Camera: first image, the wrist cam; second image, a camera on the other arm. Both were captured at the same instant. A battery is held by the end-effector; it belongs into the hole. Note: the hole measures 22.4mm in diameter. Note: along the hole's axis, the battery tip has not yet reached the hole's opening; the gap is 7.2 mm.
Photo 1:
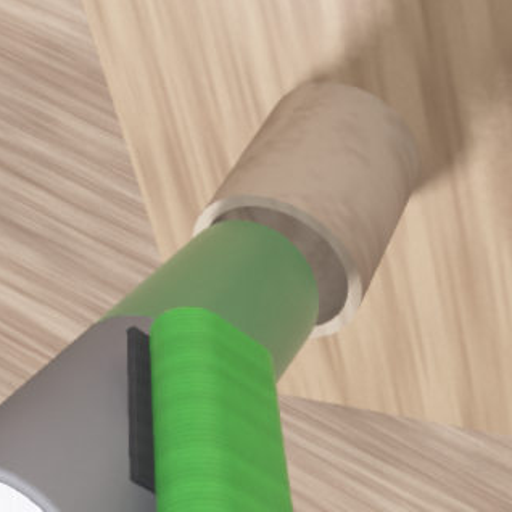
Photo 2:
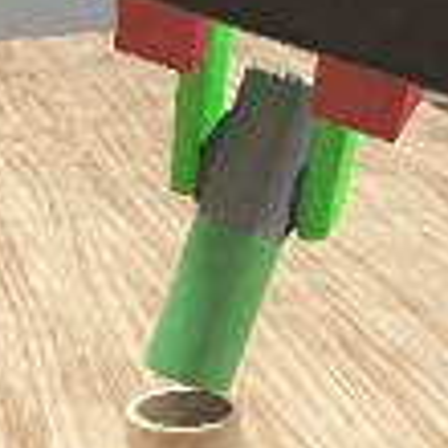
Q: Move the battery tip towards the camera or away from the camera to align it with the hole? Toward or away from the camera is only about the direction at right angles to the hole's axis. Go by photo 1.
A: Away

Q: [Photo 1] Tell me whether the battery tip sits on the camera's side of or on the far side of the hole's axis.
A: Camera's side

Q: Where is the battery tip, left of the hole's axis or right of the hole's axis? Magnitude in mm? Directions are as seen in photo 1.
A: 1.7 mm left

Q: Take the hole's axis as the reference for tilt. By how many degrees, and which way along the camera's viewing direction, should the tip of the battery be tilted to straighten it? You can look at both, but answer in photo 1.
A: 21.0° toward the camera

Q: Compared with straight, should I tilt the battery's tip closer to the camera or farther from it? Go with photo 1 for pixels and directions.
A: Closer to the camera.

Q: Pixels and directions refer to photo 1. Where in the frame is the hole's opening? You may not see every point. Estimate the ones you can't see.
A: (273, 268)

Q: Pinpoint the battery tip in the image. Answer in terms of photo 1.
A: (246, 291)

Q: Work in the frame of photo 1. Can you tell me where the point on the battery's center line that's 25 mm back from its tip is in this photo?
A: (181, 363)

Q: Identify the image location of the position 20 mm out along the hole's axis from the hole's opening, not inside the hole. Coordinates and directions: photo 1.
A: (219, 364)

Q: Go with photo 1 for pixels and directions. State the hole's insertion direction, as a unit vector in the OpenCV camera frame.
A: [0.48, -0.49, 0.73]

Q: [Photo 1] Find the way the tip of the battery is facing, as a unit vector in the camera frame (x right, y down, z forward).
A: [0.43, -0.15, 0.89]

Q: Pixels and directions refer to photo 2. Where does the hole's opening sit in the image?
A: (183, 408)

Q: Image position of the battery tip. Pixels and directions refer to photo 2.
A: (186, 376)

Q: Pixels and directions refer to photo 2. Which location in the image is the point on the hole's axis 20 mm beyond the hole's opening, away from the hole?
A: (182, 326)

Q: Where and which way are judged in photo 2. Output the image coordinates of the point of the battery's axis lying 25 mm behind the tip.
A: (223, 274)

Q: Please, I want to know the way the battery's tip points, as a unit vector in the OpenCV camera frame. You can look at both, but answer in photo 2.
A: [-0.30, 0.92, 0.26]

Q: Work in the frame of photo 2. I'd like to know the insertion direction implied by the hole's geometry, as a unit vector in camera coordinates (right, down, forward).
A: [0.07, 0.93, 0.35]

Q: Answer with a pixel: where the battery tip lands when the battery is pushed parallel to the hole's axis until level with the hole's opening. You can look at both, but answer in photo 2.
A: (186, 405)

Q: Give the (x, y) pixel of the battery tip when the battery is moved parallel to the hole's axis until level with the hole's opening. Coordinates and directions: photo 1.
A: (265, 258)

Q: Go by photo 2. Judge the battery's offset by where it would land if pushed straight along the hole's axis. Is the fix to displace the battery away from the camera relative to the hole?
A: No
